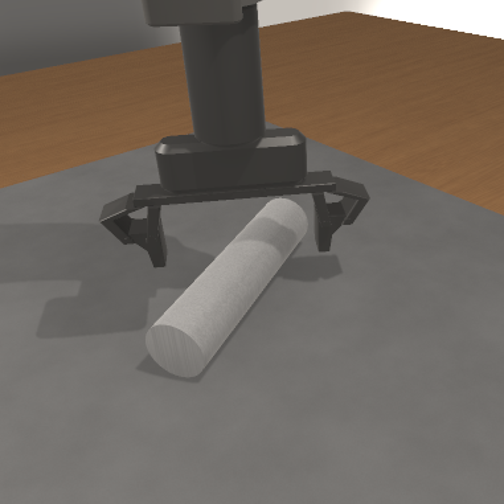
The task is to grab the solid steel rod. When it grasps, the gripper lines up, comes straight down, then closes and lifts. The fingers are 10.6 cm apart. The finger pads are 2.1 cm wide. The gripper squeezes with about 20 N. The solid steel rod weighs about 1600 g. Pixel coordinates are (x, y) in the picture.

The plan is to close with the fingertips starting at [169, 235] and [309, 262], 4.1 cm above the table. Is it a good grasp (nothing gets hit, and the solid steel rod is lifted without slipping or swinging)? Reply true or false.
false
